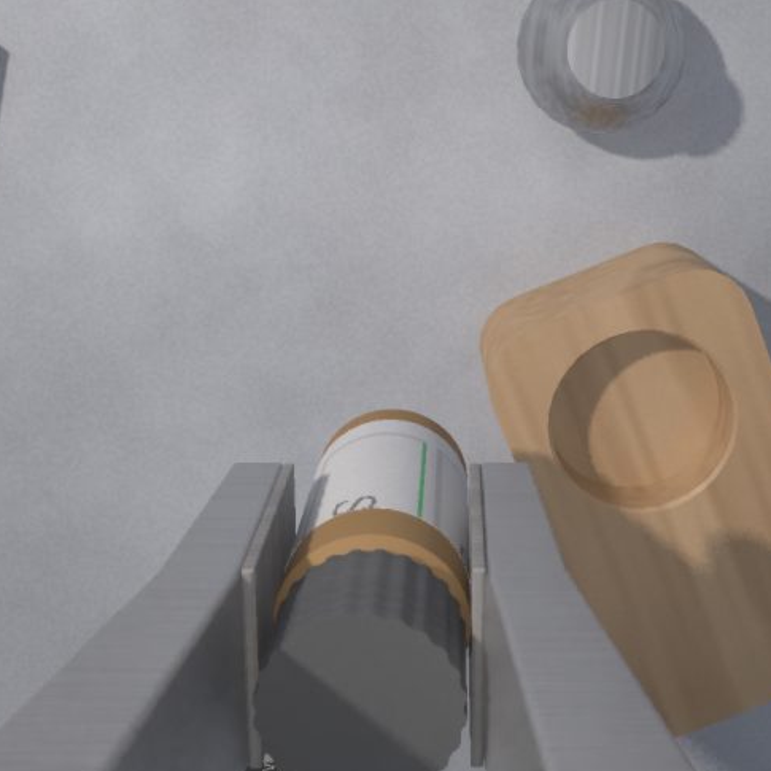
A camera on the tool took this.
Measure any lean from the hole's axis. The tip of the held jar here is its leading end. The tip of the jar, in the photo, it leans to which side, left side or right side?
right
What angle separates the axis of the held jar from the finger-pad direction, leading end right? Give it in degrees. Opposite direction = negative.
0
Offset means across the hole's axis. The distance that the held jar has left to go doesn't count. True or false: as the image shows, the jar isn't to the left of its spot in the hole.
False
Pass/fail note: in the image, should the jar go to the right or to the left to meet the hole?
To the right
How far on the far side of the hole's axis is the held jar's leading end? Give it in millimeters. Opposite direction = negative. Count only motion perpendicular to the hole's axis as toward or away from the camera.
-12
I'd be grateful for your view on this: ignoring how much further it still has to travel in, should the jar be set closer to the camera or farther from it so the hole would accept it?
farther
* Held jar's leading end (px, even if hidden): (393, 473)
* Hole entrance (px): (643, 423)
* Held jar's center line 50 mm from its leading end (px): (362, 695)
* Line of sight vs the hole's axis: 24°
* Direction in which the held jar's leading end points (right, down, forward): [-0.02, -0.20, 0.98]
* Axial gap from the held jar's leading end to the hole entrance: 20 mm
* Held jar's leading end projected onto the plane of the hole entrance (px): (395, 423)
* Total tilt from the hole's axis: 3°
